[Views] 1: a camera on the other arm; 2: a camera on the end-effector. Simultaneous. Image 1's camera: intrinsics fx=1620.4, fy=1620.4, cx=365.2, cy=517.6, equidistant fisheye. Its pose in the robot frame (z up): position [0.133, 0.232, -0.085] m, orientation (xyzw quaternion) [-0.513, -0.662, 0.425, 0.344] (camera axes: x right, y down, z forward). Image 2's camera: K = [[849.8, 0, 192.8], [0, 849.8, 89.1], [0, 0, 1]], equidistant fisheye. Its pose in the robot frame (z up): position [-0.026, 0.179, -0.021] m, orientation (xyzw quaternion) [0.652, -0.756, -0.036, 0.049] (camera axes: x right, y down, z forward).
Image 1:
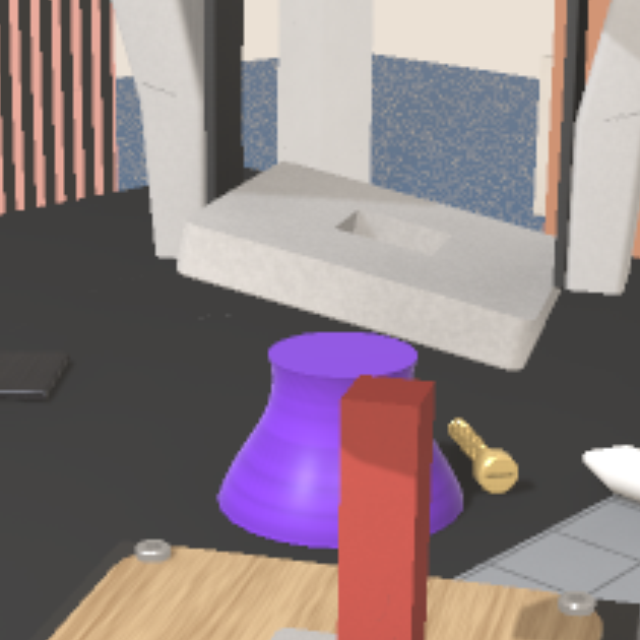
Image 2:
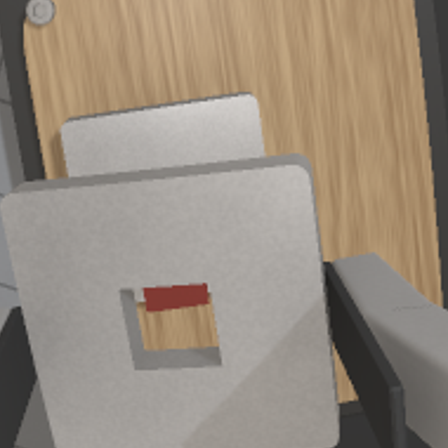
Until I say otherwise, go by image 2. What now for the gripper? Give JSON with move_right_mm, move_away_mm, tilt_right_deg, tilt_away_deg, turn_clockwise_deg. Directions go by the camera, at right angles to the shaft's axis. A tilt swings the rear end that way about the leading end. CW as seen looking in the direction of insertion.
{"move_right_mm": -0.9, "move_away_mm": 0.8, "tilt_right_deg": 11, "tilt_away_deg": -3, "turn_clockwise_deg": 0}
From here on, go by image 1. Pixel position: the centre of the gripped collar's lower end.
(383, 278)
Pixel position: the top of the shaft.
(388, 390)
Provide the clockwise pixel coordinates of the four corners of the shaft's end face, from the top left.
(359, 374), (434, 381), (418, 406), (340, 398)
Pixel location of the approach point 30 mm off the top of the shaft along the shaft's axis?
(393, 178)
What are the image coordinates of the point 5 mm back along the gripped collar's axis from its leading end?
(391, 244)
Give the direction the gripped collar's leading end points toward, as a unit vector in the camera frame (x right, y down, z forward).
[-0.22, 0.88, 0.42]
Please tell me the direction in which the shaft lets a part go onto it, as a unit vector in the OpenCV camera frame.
[-0.02, 0.92, 0.40]
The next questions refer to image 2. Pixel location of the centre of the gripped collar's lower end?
(179, 309)
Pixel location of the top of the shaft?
(173, 279)
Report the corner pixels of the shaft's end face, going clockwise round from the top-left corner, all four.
(136, 254), (200, 245), (209, 304), (147, 312)
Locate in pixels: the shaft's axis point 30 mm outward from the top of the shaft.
(174, 351)
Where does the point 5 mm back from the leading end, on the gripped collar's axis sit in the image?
(173, 323)
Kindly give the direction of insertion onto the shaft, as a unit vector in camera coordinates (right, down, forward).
[-0.03, -0.12, 0.99]
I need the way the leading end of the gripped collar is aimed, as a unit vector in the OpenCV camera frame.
[0.17, -0.16, 0.97]
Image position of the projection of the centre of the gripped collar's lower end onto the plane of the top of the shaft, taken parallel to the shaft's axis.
(178, 275)
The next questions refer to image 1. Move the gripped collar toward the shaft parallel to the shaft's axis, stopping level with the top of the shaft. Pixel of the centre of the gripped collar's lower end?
(380, 390)
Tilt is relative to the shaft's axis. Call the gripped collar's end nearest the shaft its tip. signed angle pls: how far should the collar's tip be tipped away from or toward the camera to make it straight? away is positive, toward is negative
-1.5°
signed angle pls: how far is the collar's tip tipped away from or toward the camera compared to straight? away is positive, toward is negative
+1.5°
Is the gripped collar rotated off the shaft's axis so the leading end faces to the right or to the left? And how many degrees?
11.7° left
